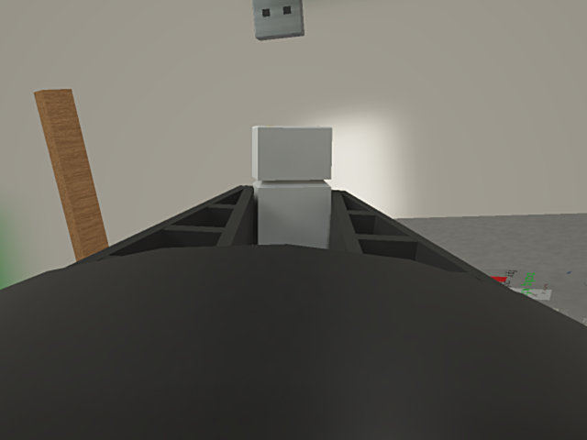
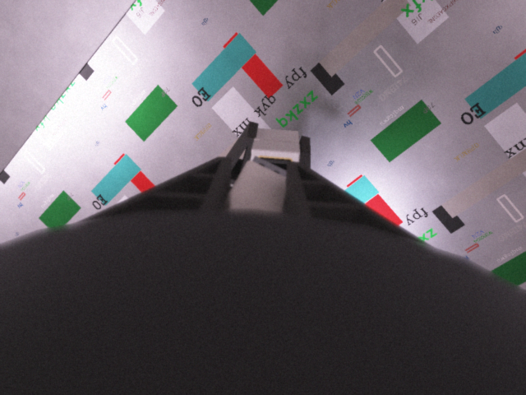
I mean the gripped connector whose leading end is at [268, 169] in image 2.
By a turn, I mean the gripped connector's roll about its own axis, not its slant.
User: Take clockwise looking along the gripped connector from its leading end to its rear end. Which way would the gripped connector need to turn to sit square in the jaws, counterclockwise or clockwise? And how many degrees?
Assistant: 21° clockwise
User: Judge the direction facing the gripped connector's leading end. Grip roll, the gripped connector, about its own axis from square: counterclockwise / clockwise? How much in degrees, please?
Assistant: 21° counterclockwise
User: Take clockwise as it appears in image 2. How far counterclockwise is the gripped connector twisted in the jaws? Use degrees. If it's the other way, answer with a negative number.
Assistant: -21
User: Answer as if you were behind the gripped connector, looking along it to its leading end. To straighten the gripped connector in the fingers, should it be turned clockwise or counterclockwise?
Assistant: Counterclockwise
